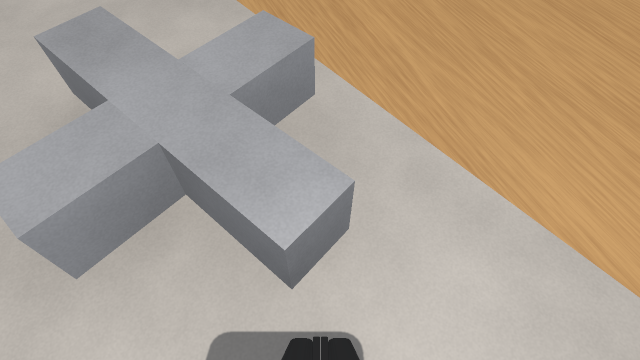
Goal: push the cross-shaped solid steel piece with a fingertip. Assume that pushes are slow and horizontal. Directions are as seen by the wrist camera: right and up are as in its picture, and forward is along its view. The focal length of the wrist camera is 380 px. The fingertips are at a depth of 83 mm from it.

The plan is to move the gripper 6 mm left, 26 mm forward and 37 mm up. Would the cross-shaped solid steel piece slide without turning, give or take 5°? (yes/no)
no
